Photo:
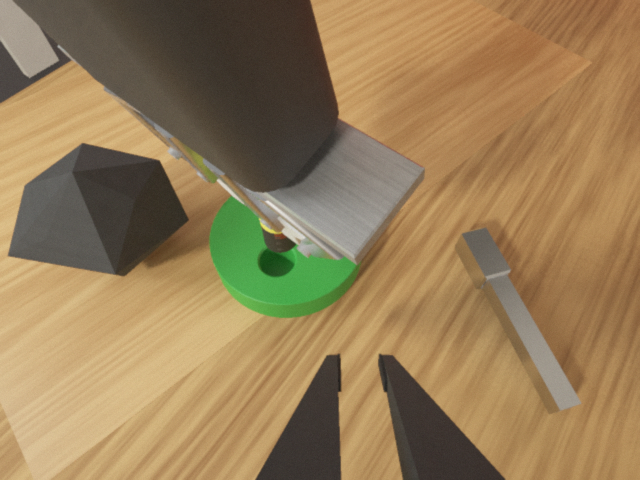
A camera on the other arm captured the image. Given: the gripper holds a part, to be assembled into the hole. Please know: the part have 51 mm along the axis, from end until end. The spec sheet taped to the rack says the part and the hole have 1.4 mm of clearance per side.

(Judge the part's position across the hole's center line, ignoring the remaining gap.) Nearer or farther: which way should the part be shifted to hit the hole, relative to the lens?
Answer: Farther
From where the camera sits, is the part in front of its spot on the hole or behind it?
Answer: in front
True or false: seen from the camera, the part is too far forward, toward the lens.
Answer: True
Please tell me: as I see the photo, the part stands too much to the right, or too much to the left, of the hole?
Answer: Too much to the right
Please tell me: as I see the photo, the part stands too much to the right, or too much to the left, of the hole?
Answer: Too much to the right
